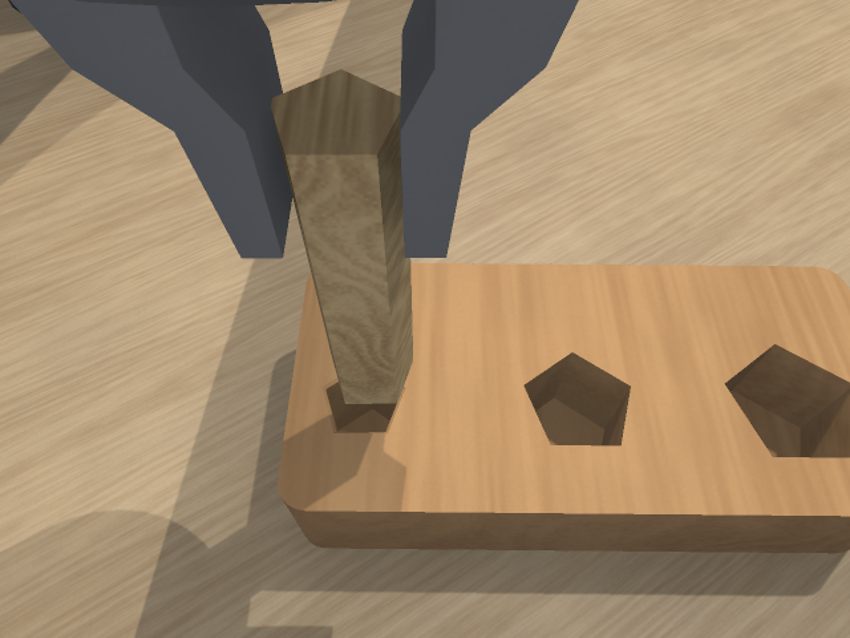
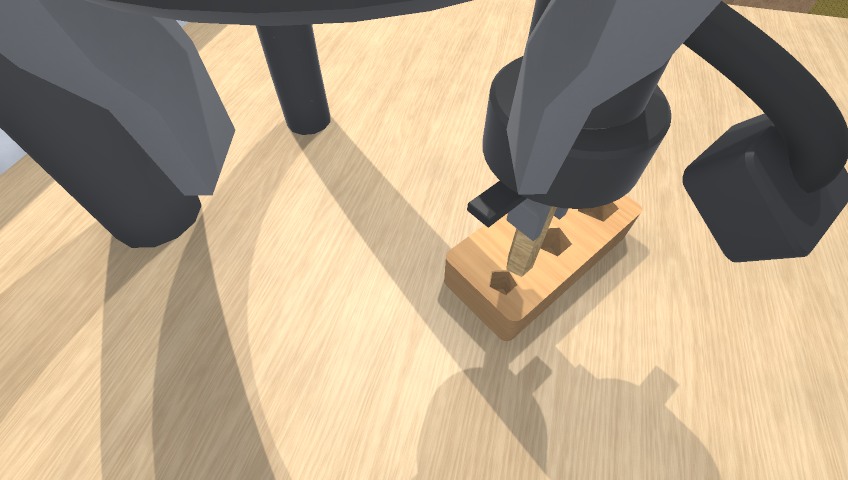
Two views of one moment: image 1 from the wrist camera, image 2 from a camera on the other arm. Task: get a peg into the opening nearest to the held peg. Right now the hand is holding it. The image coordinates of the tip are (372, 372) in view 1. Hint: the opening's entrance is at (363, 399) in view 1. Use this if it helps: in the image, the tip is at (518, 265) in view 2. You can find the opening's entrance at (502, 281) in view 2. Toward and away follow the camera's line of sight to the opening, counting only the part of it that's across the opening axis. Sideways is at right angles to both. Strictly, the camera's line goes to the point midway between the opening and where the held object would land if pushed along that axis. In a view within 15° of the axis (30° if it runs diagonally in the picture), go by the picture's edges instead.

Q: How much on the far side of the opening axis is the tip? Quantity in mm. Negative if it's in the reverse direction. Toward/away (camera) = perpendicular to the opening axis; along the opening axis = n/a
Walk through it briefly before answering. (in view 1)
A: View 1: tip at (372, 372), opening at (363, 399)
View 2: tip at (518, 265), opening at (502, 281)
Let g be the gap along the axis, d the offset away from view 1's camera, and s the offset to the right in view 1
s ≈ 3.3 mm
In view 1 it looks 5.5 mm out along the axis: 0.45 g + 0.89 d - 0.02 s = 5.5
In view 2 it looks 6.6 mm across the axis (right is positive): -0.96 d + 0.29 s = 6.6
Solving: g = 24.0 mm, d = -5.9 mm
=> -5.9
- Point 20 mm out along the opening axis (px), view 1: (355, 361)
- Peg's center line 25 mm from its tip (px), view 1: (363, 307)
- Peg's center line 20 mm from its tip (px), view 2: (524, 248)
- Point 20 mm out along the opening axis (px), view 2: (507, 266)
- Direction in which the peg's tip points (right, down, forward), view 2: [0.01, 0.59, 0.81]
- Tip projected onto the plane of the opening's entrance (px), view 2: (512, 282)
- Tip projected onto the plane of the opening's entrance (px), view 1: (379, 418)
